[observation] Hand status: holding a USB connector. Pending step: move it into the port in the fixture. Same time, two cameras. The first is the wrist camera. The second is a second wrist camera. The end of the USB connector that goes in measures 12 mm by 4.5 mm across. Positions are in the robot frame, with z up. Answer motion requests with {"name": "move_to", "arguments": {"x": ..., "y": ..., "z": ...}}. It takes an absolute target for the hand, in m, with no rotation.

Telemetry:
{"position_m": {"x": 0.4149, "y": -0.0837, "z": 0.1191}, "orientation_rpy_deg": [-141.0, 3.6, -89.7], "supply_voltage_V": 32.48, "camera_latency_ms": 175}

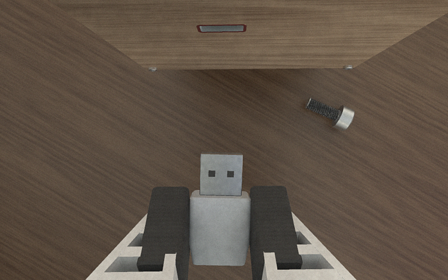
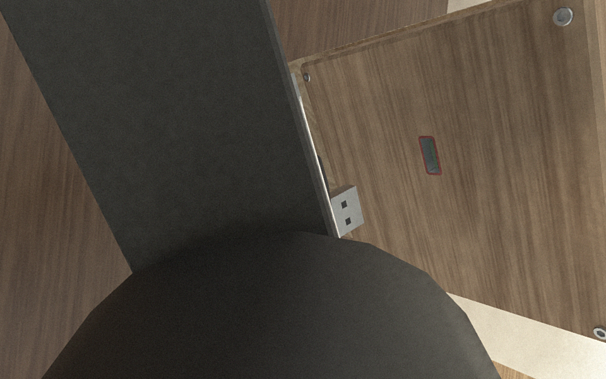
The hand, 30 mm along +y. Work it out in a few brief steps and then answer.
Now at {"x": 0.4149, "y": -0.0837, "z": 0.1191}
Move by {"x": 0.0000, "y": 0.0300, "z": 0.0000}
x: 0.4149 + 0.0000 = 0.4149
y: -0.0837 + 0.0300 = -0.0537
z: 0.1191 + 0.0000 = 0.1191
Answer: {"name": "move_to", "arguments": {"x": 0.4149, "y": -0.0537, "z": 0.1191}}
